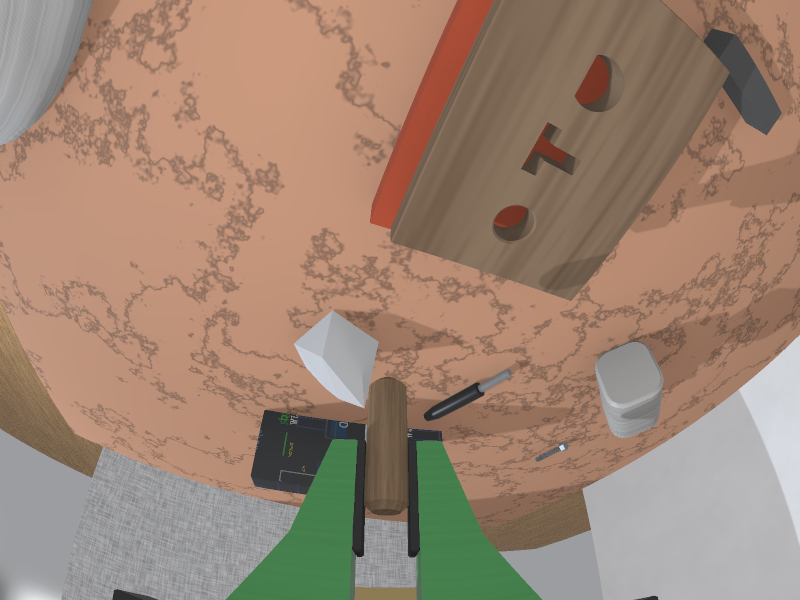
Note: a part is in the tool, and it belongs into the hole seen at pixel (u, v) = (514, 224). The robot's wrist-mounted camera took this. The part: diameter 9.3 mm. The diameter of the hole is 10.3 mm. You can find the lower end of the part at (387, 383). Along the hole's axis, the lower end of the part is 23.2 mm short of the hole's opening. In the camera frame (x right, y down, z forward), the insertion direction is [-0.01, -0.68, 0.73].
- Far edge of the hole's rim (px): (515, 241)
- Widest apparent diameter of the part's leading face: 24 px
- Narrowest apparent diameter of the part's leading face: 13 px
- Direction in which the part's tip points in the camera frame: [-0.01, -0.68, 0.73]
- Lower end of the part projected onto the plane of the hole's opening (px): (389, 316)

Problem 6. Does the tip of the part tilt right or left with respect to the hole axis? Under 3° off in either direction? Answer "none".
none

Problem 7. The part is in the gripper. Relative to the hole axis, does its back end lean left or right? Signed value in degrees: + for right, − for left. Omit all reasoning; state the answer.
0

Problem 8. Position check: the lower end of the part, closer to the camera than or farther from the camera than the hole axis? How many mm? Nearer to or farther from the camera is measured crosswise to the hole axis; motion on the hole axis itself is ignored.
24.4 mm farther

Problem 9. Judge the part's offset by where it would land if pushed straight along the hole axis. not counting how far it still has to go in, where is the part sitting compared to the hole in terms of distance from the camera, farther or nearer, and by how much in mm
farther, 24.4 mm

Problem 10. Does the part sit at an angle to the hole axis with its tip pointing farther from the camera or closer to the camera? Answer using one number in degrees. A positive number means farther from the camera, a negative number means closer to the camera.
0

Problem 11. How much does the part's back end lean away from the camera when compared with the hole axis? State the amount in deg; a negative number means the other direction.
0
